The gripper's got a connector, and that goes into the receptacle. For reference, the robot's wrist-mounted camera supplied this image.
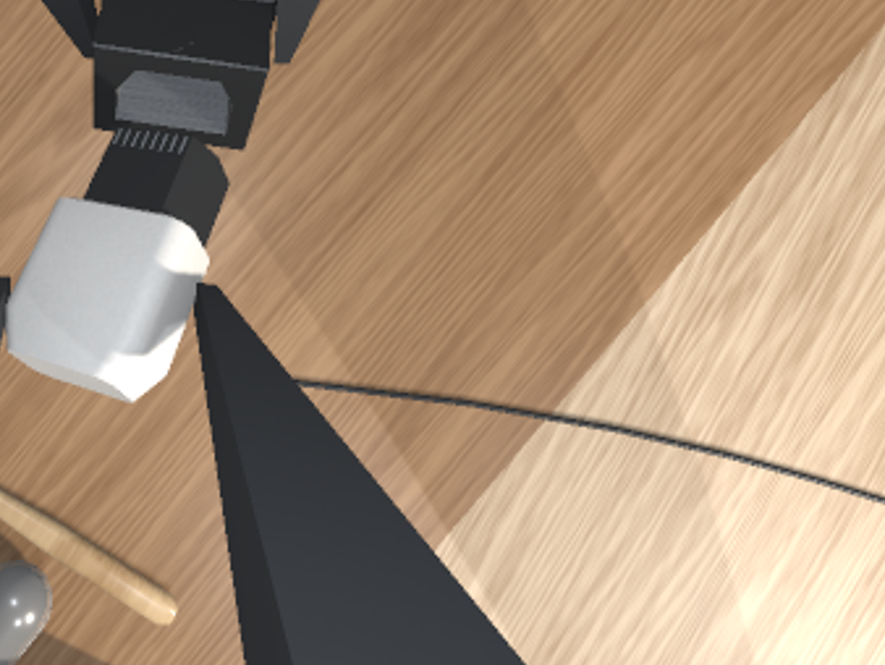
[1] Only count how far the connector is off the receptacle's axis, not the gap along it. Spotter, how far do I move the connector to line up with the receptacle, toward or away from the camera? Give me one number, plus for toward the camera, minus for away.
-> +1.7 mm
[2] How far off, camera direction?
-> 1.7 mm too far from the camera.
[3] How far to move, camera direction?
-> 1.7 mm toward the camera.
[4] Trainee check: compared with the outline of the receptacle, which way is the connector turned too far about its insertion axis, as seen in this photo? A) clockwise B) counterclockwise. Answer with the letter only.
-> B
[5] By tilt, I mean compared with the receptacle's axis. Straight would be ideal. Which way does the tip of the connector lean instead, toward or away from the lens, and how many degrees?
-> Toward the lens, 8.3°
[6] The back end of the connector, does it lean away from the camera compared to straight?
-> Yes
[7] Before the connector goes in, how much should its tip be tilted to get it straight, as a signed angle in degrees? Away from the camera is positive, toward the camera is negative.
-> +8.3°
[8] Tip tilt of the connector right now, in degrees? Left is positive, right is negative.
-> -13.8°
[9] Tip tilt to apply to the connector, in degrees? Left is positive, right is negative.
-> +13.8°
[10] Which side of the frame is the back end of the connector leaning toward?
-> Left
